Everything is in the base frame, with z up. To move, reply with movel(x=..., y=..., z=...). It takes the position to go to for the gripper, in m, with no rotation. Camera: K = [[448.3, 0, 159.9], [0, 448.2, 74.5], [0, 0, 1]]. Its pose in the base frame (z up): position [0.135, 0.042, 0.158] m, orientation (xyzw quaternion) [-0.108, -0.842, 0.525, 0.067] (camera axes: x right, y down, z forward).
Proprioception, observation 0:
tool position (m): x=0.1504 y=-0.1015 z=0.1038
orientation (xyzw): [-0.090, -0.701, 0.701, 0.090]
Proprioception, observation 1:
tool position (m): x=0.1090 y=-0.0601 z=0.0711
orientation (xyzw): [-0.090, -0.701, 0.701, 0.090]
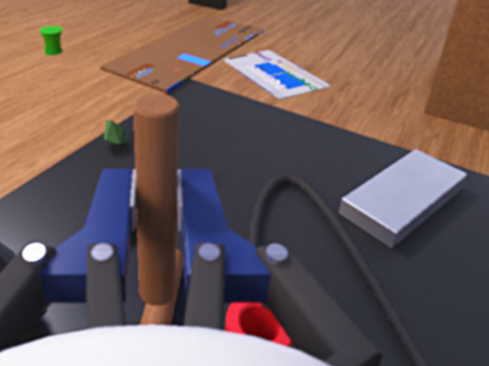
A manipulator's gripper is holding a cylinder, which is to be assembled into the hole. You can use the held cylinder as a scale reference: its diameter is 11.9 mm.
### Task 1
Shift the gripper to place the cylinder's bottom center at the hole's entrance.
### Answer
movel(x=0.0771, y=-0.0476, z=0.0612)
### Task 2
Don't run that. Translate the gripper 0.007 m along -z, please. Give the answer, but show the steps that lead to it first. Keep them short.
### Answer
Now at x=0.1090 y=-0.0601 z=0.0711
Move by x=0.0000 y=0.0000 z=-0.0070
x: 0.1090 + 0.0000 = 0.1090
y: -0.0601 + 0.0000 = -0.0601
z: 0.0711 - 0.0070 = 0.0641
So: movel(x=0.1090, y=-0.0601, z=0.0641)
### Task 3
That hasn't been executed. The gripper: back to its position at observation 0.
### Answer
movel(x=0.1504, y=-0.1015, z=0.1038)
